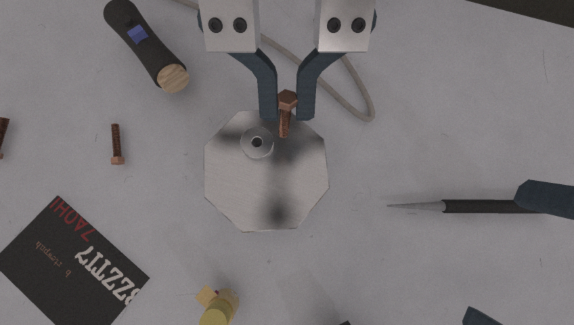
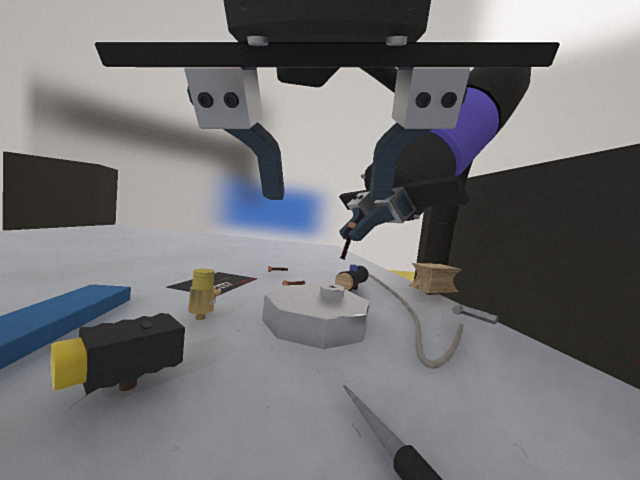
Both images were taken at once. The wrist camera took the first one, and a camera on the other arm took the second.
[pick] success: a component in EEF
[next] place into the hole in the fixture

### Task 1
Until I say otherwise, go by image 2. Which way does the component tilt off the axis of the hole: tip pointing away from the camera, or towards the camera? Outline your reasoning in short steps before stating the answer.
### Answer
If it were straight, the component would be seen about 82° from end-on
It's seen about 87° from end-on
Its back end leans 87 - 82 = 5° away from the camera, so its tip points towards the camera
Answer: towards
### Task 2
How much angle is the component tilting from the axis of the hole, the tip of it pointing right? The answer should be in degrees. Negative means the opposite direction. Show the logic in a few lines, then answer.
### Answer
Tip at [342, 259]
20 mm back along its center line: [350, 234]
If it were straight, that would be at [345, 233]
The difference has a component of 5.5 px right
At about 1.31 px/mm, that's 5.5 / 1.31 = 4.2 mm
Its back end leans asin(4.2 / 20) = 12° that way, so its tip points left
Answer: -12
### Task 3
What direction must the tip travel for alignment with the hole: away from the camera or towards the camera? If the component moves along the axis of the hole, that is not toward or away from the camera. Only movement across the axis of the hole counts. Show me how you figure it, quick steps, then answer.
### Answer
Image 2: tip at [342, 259], hole at [332, 286]
Image 1: tip at [283, 133], hole at [256, 141]
Let g be the gap along the axis, d the offset away from image 2's camera, and s the offset to the right in image 2
s ≈ 5.1 mm
In image 2 it looks 21.7 mm out along the axis: 0.97 g + 0.24 d = 21.7
In image 1 it looks 14.0 mm across the axis (right is positive): -0.67 d + 0.74 s = 14.0
Solving: g = 26.1 mm, d = -15.3 mm
Answer: away
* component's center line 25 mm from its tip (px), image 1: [286, 103]
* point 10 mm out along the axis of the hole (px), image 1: [255, 136]
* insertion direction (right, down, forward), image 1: [-0.03, 0.21, 0.98]
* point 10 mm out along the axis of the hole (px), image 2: [334, 275]
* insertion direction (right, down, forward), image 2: [-0.11, 0.99, 0.08]
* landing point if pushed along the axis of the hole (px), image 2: [338, 292]
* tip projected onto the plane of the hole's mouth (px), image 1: [282, 147]
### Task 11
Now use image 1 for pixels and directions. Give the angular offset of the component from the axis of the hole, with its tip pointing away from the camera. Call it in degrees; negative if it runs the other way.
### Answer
-12
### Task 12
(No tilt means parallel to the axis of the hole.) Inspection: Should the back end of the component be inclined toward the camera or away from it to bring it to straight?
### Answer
The back end should be inclined 12° toward the camera.
